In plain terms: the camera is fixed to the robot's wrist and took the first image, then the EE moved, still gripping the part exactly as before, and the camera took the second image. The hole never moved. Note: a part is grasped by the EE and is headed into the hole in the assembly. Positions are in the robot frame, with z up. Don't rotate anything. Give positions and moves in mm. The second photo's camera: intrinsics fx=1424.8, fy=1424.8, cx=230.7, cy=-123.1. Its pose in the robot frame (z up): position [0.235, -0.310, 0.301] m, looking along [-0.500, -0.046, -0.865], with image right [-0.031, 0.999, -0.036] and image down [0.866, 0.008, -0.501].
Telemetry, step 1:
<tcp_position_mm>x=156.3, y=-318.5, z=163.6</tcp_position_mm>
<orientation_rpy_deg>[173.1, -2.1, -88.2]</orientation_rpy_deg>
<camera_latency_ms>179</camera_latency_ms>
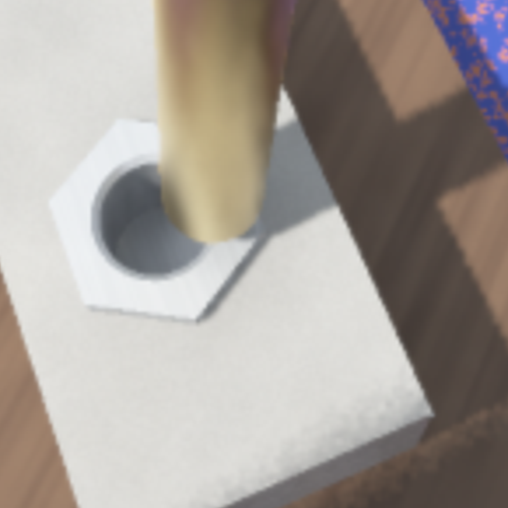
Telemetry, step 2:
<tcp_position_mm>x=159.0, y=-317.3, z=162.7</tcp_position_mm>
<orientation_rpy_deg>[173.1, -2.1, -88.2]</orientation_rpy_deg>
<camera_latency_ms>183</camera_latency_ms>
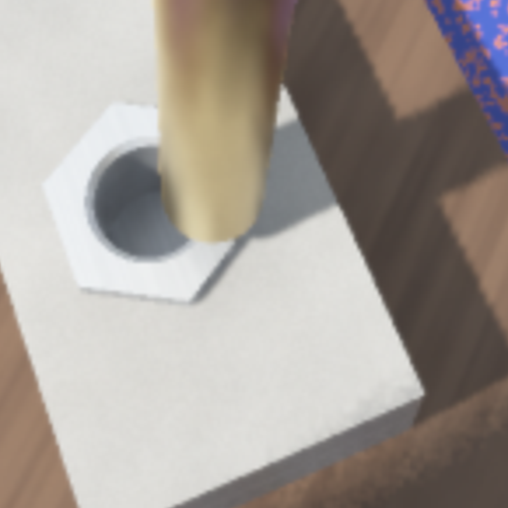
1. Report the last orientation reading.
[173.1, -2.1, -88.2]
